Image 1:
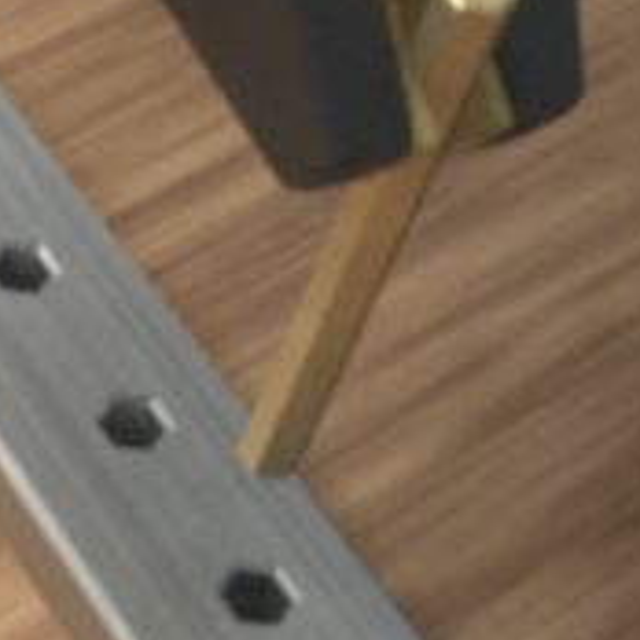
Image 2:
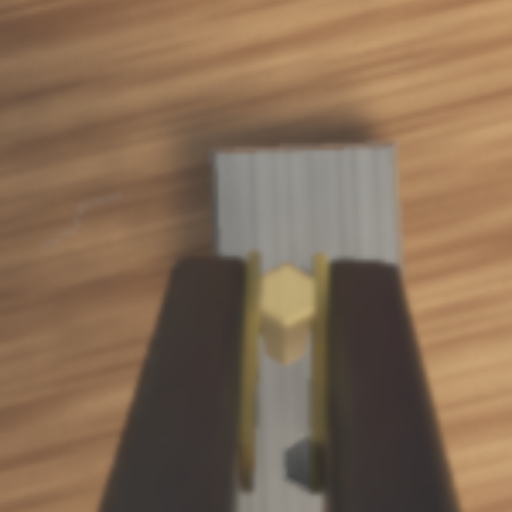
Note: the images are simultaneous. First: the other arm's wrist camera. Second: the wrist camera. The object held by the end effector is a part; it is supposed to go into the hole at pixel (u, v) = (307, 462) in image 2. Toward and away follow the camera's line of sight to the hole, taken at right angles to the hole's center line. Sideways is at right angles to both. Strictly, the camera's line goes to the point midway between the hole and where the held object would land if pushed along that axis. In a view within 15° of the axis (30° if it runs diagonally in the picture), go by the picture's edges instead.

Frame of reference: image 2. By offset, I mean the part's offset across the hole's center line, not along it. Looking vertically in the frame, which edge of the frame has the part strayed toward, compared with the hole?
The top edge

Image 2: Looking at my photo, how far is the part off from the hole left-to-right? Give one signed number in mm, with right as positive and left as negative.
-2.3 mm

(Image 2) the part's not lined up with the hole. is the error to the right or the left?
to the left

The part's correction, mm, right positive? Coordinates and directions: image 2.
2.3 mm

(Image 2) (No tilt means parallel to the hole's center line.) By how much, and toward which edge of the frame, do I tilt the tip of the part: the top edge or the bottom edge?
4° toward the top edge

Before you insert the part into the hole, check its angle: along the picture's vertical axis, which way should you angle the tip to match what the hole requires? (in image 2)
Up
